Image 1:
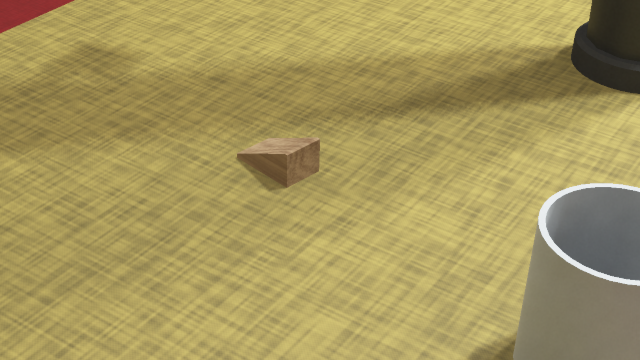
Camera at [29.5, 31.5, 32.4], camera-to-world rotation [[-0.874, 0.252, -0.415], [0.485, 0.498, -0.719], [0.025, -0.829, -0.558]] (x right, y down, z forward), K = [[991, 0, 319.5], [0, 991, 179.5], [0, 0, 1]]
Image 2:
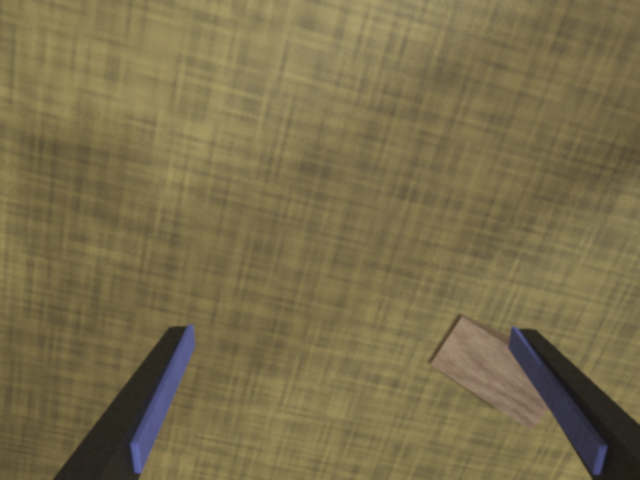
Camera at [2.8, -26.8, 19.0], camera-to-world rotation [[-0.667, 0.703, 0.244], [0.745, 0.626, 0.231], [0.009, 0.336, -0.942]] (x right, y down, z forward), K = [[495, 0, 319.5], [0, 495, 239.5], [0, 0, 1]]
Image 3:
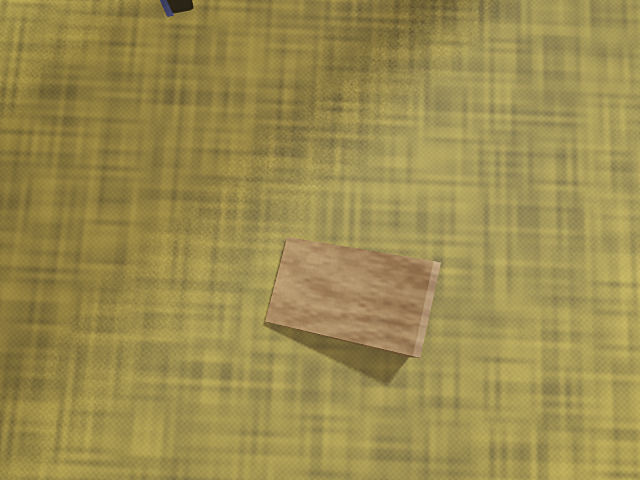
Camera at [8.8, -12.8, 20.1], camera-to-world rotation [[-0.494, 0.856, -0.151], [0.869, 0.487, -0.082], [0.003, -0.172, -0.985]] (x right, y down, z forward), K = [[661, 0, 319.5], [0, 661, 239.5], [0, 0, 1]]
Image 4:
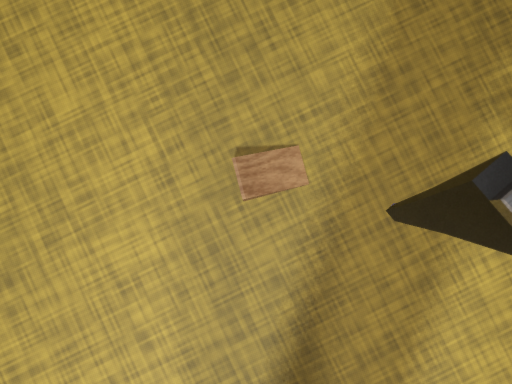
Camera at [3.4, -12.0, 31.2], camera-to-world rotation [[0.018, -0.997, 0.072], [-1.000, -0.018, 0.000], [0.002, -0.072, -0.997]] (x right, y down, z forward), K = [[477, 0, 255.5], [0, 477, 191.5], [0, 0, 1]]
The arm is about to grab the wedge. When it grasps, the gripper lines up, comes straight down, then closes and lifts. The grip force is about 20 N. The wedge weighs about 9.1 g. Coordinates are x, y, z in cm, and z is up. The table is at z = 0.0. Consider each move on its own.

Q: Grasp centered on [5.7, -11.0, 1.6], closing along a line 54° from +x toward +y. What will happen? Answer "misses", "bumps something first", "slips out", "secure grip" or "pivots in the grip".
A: slips out

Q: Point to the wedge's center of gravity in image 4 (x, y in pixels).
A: [262, 174]

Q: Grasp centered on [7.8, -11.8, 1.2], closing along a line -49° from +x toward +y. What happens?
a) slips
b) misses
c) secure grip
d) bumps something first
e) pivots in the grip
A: a
